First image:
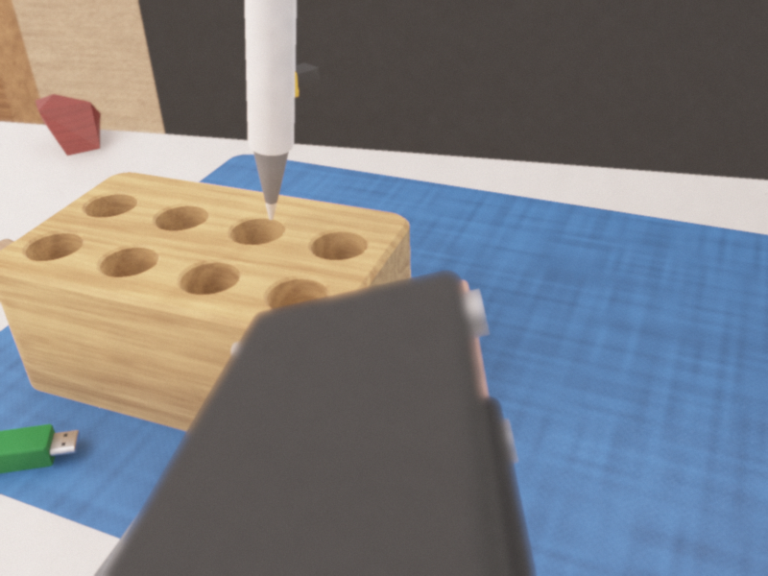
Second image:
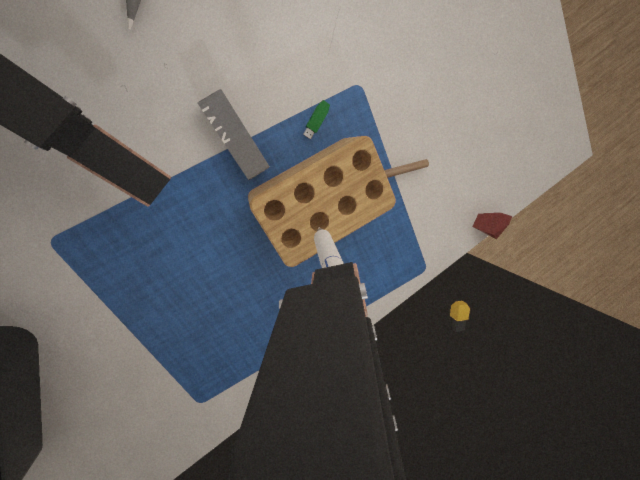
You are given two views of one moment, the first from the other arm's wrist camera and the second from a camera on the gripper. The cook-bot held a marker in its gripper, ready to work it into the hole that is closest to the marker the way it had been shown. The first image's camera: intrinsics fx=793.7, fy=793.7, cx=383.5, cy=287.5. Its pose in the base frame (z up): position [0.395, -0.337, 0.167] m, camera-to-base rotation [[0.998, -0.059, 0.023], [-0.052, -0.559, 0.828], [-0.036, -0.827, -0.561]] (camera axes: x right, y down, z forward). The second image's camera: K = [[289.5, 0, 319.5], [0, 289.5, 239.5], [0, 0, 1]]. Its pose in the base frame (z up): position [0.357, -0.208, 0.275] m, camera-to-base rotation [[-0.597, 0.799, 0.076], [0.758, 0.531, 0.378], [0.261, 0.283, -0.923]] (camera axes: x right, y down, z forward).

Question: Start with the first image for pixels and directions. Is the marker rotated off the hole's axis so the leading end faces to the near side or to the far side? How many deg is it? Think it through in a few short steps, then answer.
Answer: If it were straight, the marker would be seen about 62° from end-on
It's seen about 55° from end-on
Its back end leans 62 - 55 = 7° to the near side, so its leading end points to the far side
Answer: far side, 7°
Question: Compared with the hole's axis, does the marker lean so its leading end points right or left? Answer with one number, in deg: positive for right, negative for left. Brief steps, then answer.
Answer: Leading end at [271, 218]
50 mm back along its center line: [270, 63]
If it were straight, that would be at [249, 55]
The difference has a component of 19.4 px right
At about 3.78 px/mm, that's 19.4 / 3.78 = 5.1 mm
Its back end leans asin(5.1 / 50) = 6° that way, so its leading end points left
Answer: -6
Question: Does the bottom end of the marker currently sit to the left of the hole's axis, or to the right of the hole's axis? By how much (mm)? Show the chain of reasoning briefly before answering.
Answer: Leading end at [271, 218], hole at [257, 229]
Gap along the axis ≈ 2.7 mm
Pushed straight in, it lands at [272, 226]
Its miss has a component of 15.1 px right
Scale that way ≈ 3.3 px/mm
Offset = 15.1 / 3.3 = 4.6 mm
Answer: right, 4.6 mm
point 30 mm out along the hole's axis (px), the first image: [244, 137]
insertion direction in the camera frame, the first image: [0.04, 0.83, 0.56]
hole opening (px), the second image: [319, 222]
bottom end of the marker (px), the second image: [318, 228]
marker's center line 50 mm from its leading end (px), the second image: [326, 249]
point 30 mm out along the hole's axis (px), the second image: [330, 231]
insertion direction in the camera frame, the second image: [-0.26, -0.28, 0.92]
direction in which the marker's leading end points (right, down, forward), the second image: [-0.10, -0.32, 0.94]
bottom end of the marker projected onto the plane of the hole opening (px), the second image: [318, 227]
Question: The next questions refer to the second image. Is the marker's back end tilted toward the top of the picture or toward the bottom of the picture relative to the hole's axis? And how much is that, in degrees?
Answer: down, 1°
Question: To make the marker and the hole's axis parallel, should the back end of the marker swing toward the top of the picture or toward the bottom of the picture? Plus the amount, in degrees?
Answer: up, 1°
